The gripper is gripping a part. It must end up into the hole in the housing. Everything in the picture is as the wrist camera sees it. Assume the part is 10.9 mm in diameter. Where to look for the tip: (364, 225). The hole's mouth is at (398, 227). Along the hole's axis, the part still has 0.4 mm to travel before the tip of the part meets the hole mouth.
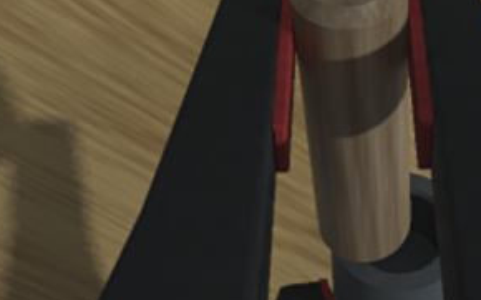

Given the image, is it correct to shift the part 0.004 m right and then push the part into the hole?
No. Swing the part's rear end 2 degrees right and 2 degrees away from the camera, pivoting on its tip. Then make that move, and guide it straight in.
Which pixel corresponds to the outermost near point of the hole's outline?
(398, 270)
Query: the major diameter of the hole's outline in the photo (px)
93 px
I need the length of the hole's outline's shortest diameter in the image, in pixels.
81 px
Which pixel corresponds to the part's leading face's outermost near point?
(363, 257)
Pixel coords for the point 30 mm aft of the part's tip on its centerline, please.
(352, 48)
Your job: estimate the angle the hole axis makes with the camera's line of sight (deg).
35 degrees
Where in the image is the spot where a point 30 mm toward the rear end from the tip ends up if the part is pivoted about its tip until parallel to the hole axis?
(363, 39)
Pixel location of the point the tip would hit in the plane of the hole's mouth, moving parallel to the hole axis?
(364, 227)
